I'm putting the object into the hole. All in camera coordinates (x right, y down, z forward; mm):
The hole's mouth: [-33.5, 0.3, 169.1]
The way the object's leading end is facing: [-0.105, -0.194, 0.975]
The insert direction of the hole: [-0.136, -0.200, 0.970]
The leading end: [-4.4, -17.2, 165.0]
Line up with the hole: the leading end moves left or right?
Left
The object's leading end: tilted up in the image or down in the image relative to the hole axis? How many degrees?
0°
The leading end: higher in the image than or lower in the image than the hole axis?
Higher
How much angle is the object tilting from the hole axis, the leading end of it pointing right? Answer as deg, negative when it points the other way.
2
